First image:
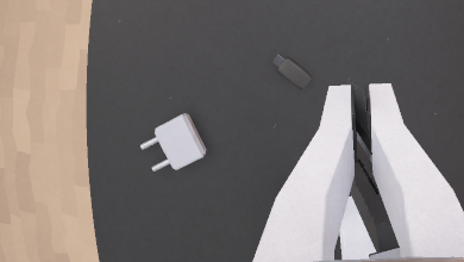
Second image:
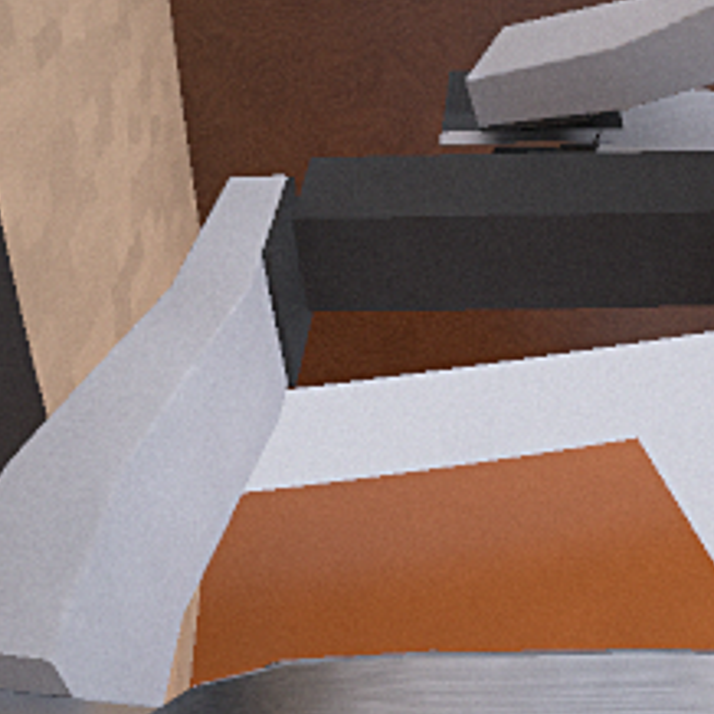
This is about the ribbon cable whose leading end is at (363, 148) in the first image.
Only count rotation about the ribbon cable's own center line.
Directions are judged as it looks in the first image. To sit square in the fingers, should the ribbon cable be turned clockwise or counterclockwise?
Clockwise

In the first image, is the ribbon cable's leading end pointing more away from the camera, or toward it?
Away

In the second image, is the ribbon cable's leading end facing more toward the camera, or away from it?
Toward
